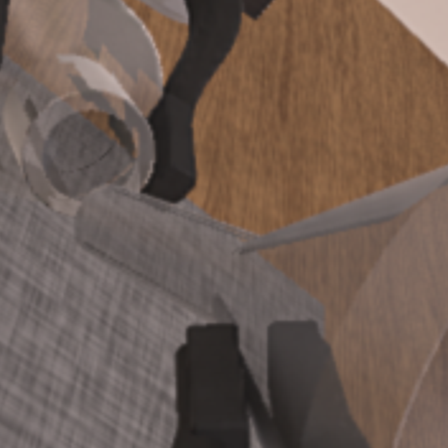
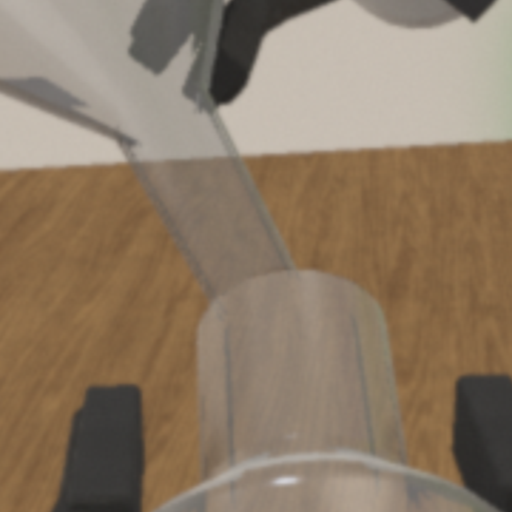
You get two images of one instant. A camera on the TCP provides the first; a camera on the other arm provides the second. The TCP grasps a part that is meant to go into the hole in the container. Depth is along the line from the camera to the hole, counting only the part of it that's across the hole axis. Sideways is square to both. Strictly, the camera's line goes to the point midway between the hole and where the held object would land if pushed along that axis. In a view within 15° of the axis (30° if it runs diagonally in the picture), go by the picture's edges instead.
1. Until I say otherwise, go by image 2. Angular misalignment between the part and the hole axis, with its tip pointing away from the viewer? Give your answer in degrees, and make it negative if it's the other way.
17
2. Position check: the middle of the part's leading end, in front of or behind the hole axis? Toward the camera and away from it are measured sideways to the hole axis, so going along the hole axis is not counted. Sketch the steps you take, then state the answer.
Image 2: tip at [258, 296], hole at [291, 336]
Image 1: tip at [103, 218], hole at [89, 156]
Let g be the gap along the axis, d the offset away from image 2's camera, and s the offset to the right in image 2
s ≈ -3.6 mm
In image 2 it looks 5.4 mm out along the axis: 0.73 g - 0.69 d - 0.01 s = 5.4
In image 1 it looks -3.1 mm across the axis (right is positive): -0.91 d - 0.42 s = -3.1
Solving: g = 12.1 mm, d = 5.1 mm
Final answer: behind
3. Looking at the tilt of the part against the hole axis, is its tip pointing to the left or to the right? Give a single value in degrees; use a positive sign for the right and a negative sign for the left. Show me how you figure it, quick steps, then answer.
Tip at [258, 296]
50 mm back along its center line: [110, 21]
If it were straight, that would be at [243, 68]
The difference has a component of 123.2 px to the left
At about 6.71 px/mm, that's 123.2 / 6.71 = 18.4 mm
Its tail end leans asin(18.4 / 50) = 22° that way, so its tip points to the right
Final answer: 22
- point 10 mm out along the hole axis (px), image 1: [101, 176]
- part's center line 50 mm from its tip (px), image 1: [348, 332]
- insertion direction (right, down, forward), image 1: [-0.28, -0.42, 0.86]
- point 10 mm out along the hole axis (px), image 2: [286, 277]
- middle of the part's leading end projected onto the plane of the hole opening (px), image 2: [263, 367]
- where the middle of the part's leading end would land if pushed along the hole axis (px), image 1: [88, 192]
